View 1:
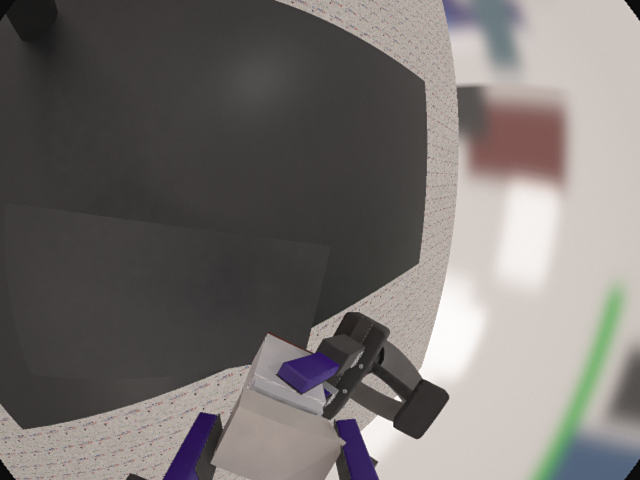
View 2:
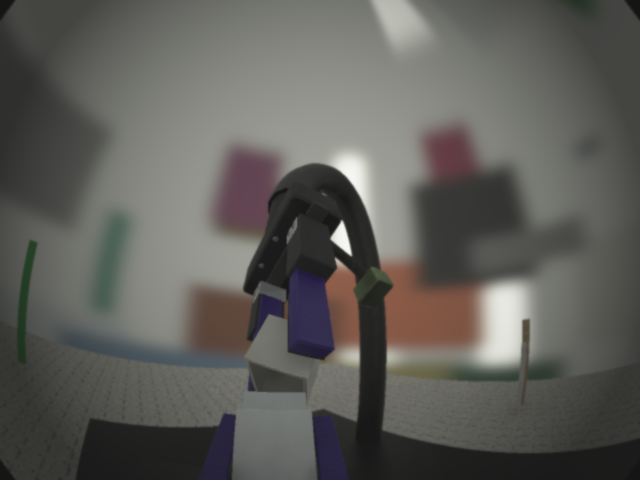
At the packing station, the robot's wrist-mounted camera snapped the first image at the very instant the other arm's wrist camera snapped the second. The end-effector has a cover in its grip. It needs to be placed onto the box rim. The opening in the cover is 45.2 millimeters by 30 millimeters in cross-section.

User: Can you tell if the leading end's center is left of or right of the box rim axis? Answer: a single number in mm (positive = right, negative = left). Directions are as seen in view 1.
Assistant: -2.2
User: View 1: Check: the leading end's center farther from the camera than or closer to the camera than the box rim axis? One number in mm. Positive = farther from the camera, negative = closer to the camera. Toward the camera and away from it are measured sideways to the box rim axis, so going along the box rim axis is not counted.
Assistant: -0.4
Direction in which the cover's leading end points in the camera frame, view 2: [-0.25, 0.48, -0.84]
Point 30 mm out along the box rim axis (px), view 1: [276, 451]
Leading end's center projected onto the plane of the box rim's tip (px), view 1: [275, 415]
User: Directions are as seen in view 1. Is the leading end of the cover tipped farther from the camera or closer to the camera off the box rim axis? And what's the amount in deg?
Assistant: 19° farther
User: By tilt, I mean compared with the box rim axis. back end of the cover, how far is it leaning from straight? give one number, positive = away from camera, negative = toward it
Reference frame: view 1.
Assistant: -19°
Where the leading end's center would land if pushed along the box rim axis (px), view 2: [277, 407]
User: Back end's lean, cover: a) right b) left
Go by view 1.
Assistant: a
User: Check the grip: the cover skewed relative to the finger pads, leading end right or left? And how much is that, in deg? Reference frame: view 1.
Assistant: 8° left
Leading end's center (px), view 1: [273, 429]
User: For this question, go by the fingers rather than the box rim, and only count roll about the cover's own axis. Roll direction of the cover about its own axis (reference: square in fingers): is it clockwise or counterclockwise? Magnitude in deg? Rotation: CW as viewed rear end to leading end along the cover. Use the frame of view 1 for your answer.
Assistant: 25° clockwise
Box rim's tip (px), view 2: [277, 406]
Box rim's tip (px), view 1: [278, 416]
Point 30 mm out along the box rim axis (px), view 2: [278, 361]
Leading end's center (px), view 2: [277, 388]
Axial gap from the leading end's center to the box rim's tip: 12.8 mm
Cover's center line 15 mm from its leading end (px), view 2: [286, 367]
